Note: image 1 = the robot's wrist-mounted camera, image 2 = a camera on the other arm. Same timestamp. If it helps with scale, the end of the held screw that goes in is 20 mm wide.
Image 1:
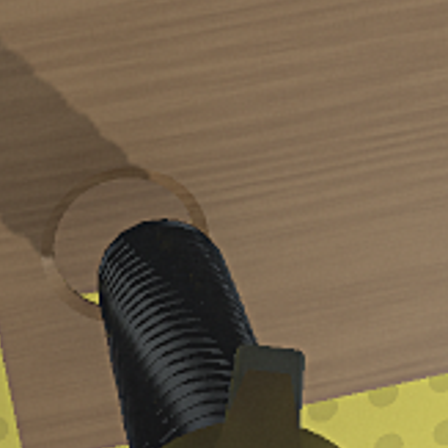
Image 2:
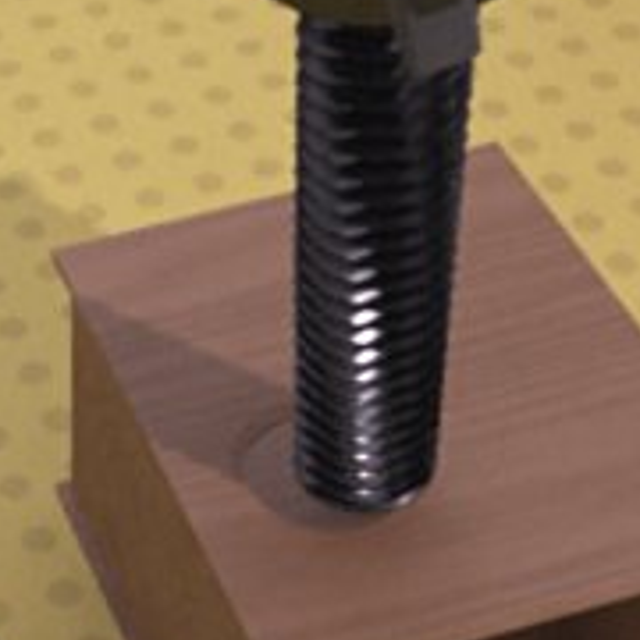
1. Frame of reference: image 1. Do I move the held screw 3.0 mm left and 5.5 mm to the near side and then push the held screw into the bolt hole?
No. Tilt the held screw's back end 3 deg right and 5 deg to the far side, pivoting on its tip. Then make that move, and guide it straight in.
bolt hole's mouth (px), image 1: (126, 247)
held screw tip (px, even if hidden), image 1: (161, 278)
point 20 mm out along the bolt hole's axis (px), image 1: (150, 305)
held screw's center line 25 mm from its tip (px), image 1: (181, 346)
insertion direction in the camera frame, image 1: [-0.28, -0.46, 0.84]
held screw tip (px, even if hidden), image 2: (364, 465)
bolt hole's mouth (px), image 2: (320, 464)
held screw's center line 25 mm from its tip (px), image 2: (371, 327)
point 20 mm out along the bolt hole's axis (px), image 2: (336, 362)
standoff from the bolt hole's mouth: 3.1 mm
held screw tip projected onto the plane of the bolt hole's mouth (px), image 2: (361, 480)
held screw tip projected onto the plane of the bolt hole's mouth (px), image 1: (157, 269)
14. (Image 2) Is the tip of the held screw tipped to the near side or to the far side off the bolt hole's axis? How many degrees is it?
1 deg to the near side
